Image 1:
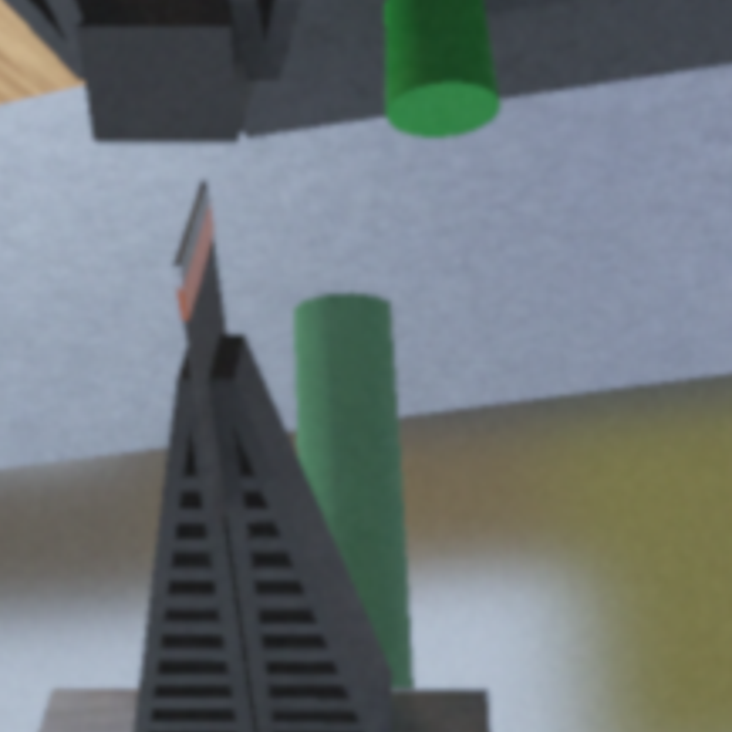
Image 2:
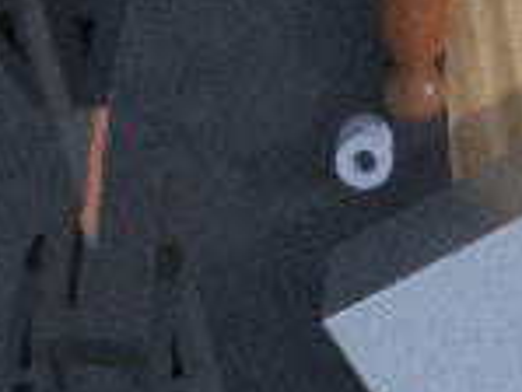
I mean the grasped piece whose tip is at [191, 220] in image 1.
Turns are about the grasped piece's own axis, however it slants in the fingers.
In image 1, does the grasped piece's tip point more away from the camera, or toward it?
toward
